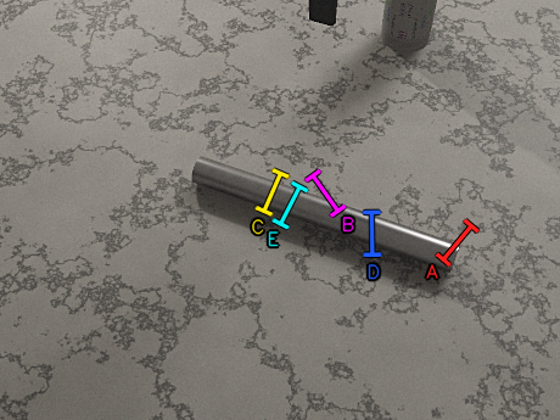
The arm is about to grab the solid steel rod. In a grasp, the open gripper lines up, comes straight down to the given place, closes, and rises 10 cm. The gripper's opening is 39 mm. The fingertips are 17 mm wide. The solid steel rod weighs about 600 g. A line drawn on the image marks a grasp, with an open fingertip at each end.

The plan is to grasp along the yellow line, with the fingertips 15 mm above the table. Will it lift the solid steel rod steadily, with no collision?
No.
